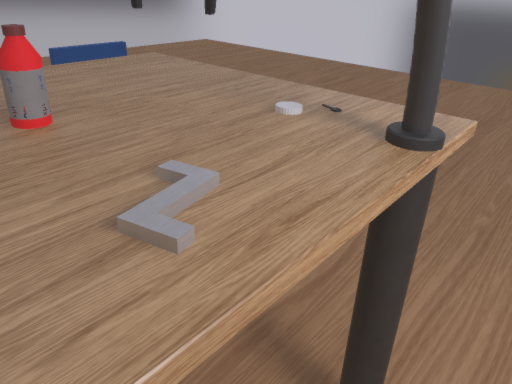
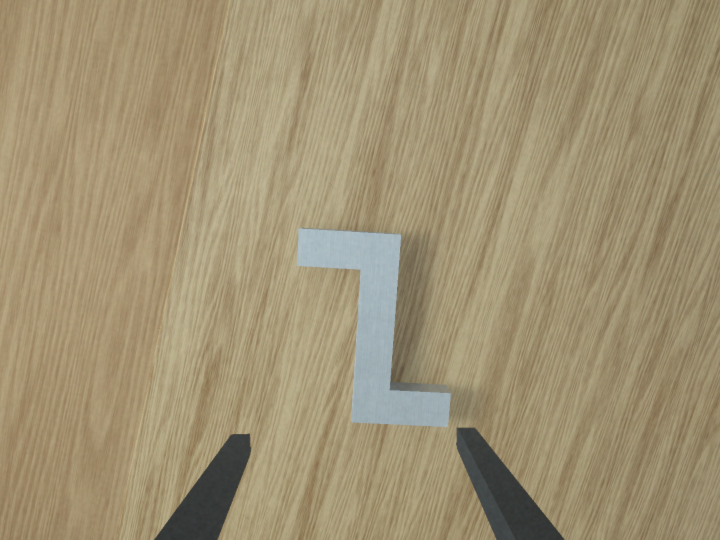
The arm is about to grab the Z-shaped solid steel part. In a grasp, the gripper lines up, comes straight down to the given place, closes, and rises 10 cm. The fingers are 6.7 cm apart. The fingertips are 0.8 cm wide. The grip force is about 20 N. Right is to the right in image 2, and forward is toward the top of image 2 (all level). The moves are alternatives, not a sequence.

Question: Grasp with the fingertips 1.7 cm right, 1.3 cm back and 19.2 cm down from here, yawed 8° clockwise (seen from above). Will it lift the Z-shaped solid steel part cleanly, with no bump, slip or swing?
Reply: Yes

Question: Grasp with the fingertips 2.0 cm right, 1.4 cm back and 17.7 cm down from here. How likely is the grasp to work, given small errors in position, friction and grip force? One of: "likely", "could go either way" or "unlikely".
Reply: unlikely

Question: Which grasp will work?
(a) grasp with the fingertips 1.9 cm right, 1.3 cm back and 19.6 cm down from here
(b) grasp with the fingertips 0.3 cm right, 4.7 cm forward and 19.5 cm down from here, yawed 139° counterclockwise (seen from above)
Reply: (a)

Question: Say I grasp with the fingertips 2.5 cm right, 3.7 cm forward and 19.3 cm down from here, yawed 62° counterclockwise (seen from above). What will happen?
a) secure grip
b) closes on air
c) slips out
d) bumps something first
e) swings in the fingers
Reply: d

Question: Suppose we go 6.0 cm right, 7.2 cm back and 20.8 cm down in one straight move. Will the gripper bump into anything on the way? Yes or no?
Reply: Yes

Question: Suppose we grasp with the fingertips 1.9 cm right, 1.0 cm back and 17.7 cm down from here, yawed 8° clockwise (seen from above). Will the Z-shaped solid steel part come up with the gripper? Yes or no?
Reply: No

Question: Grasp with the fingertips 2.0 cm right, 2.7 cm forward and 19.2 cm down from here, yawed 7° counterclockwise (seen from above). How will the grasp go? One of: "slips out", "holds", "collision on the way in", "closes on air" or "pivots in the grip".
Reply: pivots in the grip
